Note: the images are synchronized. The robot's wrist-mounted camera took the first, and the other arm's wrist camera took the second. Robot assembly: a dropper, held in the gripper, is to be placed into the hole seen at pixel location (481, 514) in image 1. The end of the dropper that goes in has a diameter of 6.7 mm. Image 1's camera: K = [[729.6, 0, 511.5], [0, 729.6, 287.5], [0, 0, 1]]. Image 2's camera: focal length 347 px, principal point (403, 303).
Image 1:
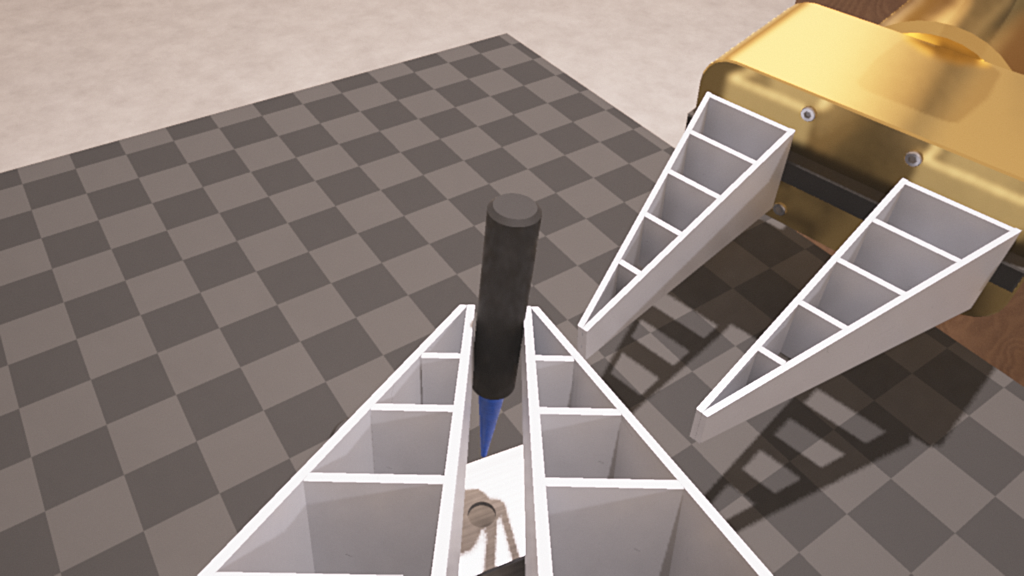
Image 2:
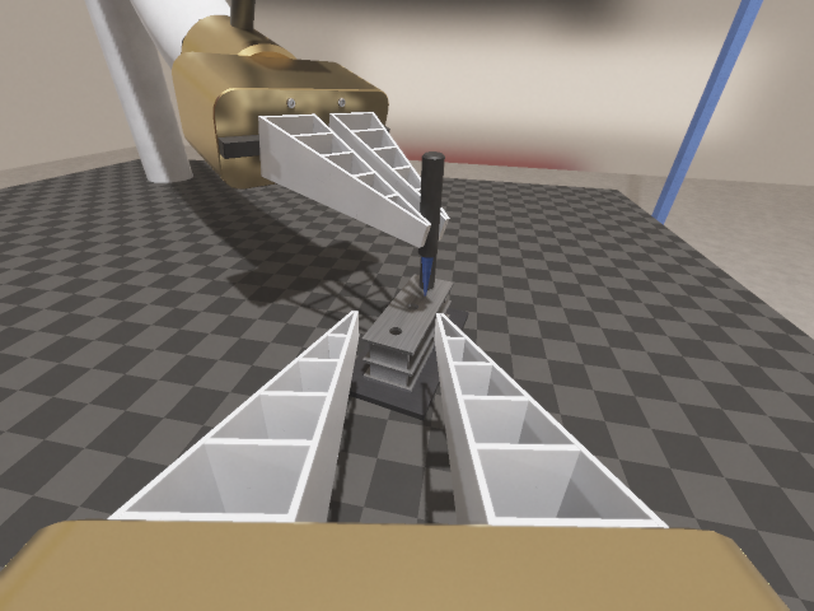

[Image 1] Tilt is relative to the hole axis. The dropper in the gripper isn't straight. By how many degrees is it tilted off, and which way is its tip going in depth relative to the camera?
3°, tip toward the camera
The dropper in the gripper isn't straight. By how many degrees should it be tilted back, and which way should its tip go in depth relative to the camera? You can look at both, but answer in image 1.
3°, tip away from the camera
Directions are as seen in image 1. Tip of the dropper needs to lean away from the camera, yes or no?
Yes
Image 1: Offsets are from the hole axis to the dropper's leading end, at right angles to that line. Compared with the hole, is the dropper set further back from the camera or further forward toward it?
Further back
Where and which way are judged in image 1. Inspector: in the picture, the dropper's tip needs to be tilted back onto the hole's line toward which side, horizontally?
Right
